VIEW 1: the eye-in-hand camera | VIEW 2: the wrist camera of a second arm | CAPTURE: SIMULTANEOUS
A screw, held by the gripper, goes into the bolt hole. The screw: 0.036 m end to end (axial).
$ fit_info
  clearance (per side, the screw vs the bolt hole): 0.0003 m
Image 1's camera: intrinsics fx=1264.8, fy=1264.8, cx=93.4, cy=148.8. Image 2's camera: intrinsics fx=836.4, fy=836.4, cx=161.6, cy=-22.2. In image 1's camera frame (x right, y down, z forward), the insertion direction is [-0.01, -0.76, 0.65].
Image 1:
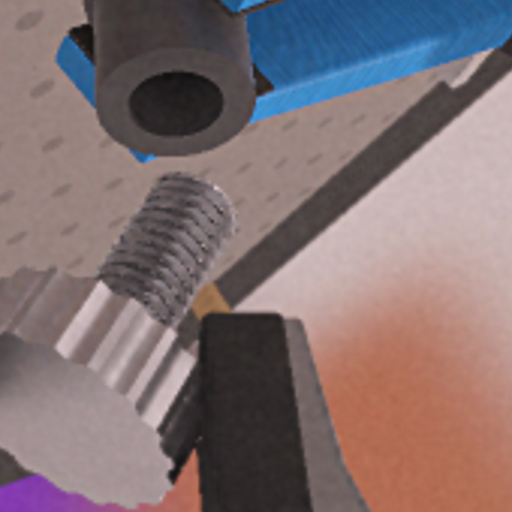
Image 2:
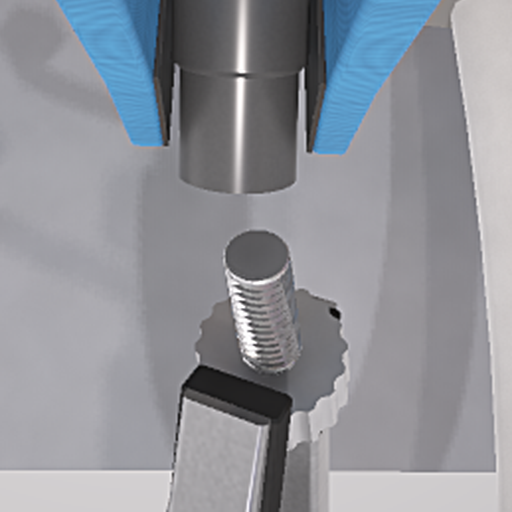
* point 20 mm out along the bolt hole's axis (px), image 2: (233, 284)
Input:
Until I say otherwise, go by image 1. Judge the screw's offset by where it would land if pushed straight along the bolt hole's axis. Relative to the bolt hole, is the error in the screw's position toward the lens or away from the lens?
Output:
Away from the lens
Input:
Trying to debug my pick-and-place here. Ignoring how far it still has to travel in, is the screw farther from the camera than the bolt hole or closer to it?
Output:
Farther
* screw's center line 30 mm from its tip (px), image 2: (271, 358)
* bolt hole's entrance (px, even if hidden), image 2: (236, 174)
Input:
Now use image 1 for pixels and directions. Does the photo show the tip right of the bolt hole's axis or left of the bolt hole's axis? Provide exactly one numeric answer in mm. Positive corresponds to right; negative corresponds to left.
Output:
2
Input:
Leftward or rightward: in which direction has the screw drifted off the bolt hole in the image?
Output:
Rightward
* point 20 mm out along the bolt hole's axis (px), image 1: (184, 227)
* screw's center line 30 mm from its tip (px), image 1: (81, 383)
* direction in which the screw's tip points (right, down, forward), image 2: [-0.16, -0.84, -0.52]
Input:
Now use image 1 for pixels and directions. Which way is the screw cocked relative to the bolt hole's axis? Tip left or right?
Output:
right
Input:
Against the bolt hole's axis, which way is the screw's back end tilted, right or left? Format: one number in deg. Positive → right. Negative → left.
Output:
-29
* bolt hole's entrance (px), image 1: (175, 105)
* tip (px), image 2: (256, 254)
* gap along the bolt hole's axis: 13 mm
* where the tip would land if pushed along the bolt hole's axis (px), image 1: (190, 129)
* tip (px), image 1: (196, 205)
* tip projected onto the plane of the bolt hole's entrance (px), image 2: (258, 182)
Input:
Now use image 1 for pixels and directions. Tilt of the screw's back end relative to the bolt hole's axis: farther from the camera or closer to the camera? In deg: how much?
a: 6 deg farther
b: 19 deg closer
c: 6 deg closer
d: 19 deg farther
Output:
c
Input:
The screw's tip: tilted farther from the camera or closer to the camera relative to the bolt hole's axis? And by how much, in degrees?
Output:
farther, 6 deg
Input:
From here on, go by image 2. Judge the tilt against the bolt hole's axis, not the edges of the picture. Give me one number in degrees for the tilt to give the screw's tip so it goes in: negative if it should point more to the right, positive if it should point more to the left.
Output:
-7°
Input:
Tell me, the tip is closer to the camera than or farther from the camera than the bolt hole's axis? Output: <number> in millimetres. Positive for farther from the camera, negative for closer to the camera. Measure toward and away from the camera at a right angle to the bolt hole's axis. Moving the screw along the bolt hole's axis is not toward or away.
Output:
-4
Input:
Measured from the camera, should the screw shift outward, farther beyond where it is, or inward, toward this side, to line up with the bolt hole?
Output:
Outward
